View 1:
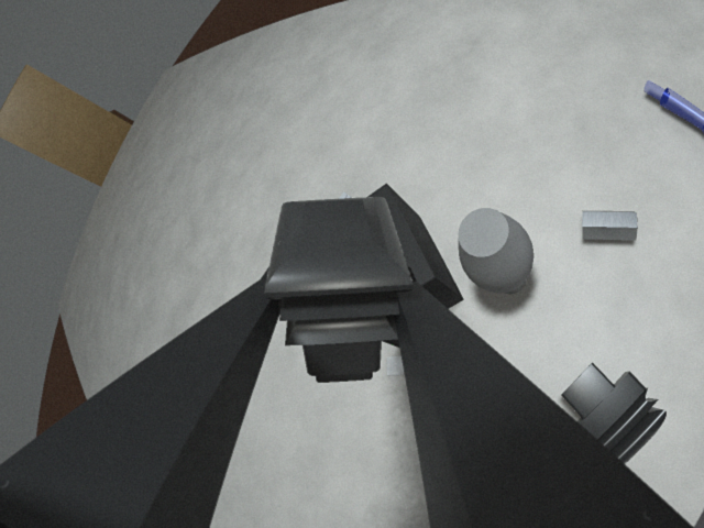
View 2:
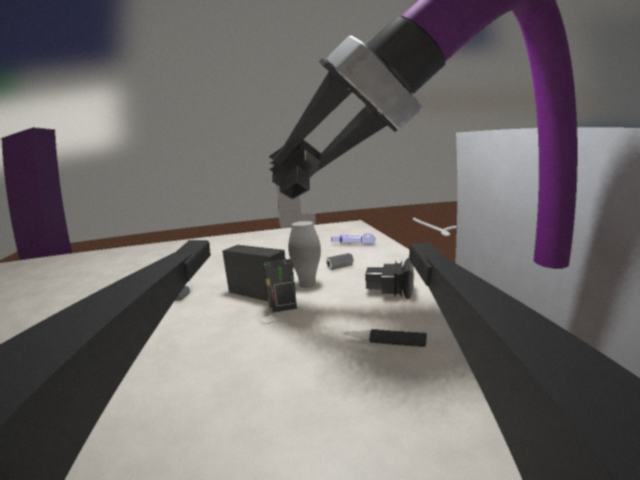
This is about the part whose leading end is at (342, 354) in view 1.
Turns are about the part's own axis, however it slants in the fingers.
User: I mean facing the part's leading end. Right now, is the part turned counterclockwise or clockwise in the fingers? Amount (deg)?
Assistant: clockwise, 4°
